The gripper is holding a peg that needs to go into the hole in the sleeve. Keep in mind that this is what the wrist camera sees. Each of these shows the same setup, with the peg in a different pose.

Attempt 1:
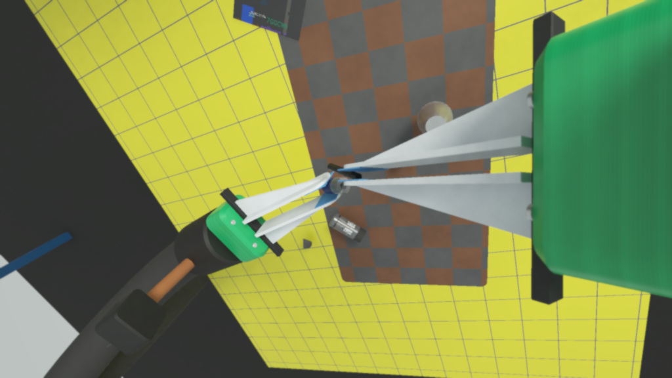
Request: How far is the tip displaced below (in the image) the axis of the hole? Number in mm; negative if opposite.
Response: -16.1
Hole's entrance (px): (343,185)
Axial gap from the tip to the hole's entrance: 2.6 mm

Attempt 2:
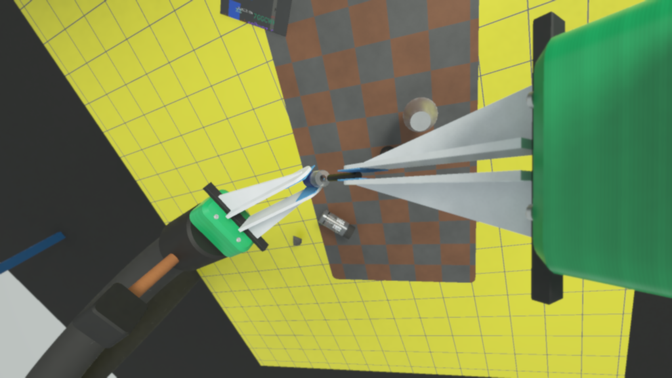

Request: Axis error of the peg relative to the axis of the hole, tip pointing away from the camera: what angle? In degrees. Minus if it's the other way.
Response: 0.0

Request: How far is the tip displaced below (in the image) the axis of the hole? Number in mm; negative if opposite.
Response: 0.0
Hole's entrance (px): (323,178)
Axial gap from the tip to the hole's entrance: 10.9 mm

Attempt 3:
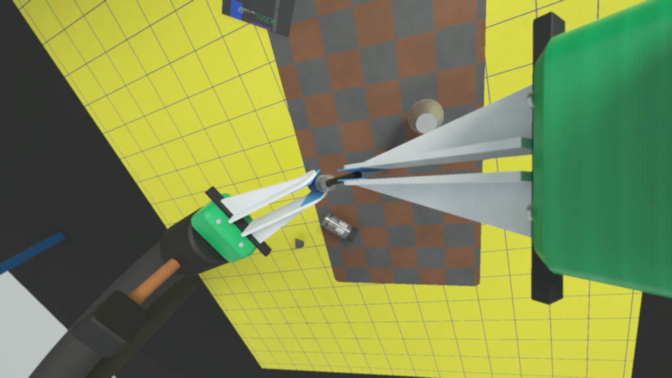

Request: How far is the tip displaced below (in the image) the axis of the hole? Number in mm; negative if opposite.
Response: -0.8
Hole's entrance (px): (329,183)
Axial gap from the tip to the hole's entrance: 2.9 mm

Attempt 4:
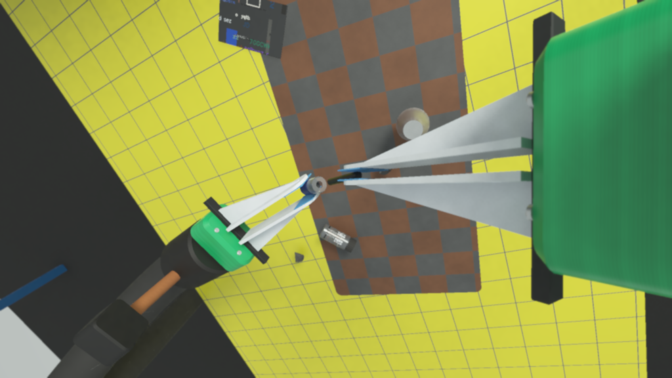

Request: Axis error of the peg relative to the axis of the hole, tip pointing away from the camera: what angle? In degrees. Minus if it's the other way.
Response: 0.2

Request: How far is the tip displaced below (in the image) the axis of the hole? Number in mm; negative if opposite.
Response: -0.1
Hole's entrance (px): (319,184)
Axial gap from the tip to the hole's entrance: 17.9 mm

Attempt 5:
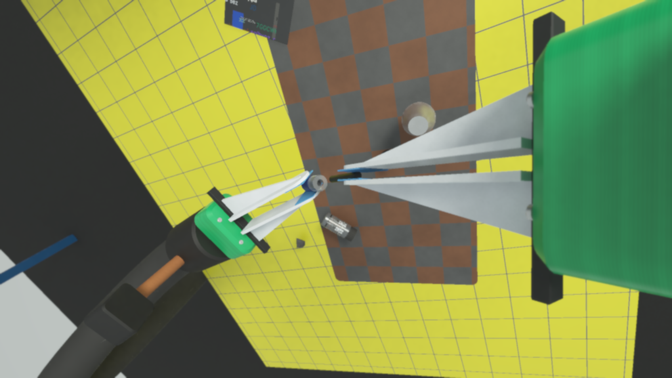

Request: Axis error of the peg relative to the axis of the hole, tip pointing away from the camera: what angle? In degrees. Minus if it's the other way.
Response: 2.3

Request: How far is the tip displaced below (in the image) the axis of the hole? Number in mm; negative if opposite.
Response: -2.3
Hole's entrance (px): (320,183)
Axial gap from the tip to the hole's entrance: 20.2 mm

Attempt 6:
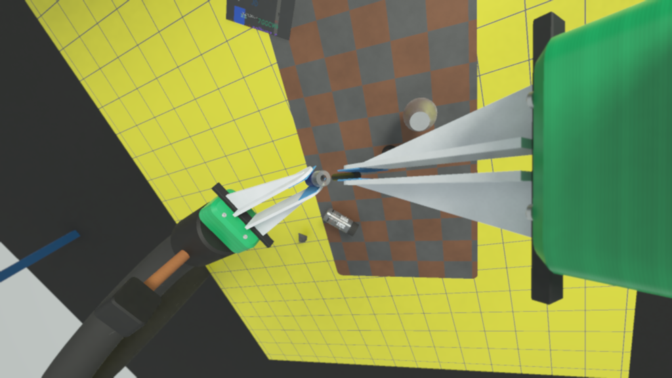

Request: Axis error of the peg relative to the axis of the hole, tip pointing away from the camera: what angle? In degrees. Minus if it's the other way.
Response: 6.2

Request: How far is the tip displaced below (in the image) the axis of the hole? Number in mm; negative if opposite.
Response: -0.3
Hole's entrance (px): (323,178)
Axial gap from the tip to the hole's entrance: 22.6 mm

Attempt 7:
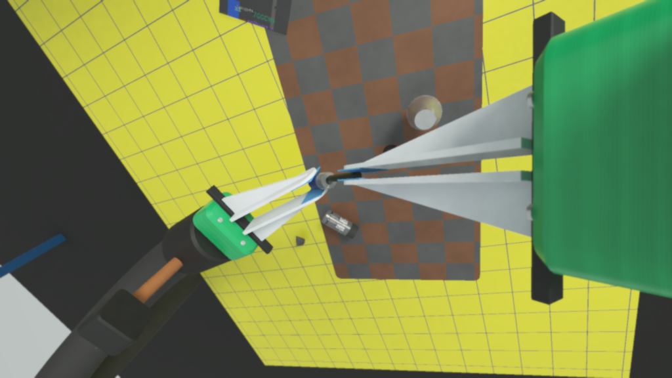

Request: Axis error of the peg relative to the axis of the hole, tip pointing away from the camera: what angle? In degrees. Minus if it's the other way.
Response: 1.1

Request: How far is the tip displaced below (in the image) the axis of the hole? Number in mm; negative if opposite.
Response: -1.4
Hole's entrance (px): (329,180)
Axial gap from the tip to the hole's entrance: 4.7 mm

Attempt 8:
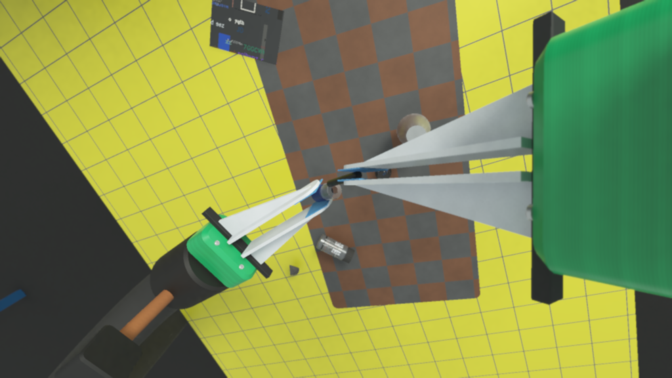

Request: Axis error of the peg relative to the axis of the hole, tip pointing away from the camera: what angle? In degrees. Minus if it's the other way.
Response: 3.3

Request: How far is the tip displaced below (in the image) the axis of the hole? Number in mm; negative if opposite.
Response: -5.9
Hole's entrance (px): (334,190)
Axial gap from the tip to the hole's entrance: 0.3 mm
